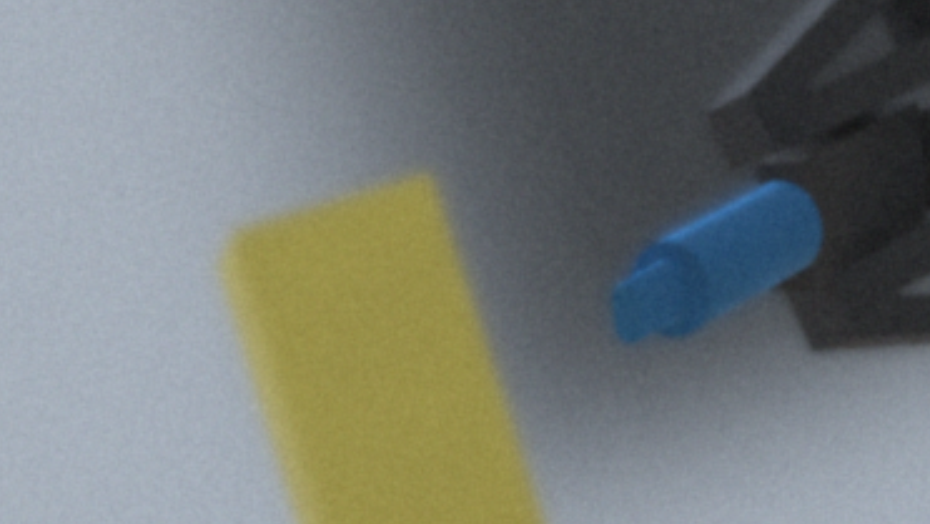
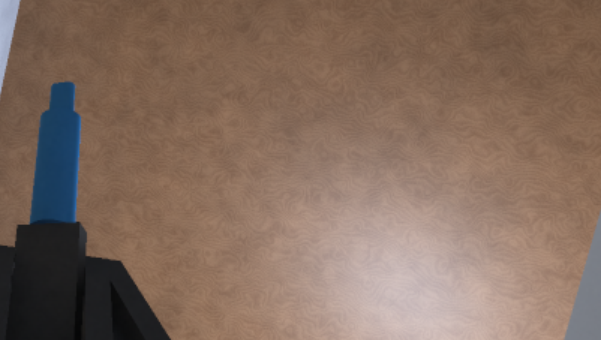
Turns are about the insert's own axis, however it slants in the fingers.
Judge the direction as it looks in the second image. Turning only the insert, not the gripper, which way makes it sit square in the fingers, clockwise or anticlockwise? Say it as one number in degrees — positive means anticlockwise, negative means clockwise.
-20.6

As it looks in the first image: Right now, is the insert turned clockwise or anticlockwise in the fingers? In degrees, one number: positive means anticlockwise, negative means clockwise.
-20.6

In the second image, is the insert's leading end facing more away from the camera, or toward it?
away
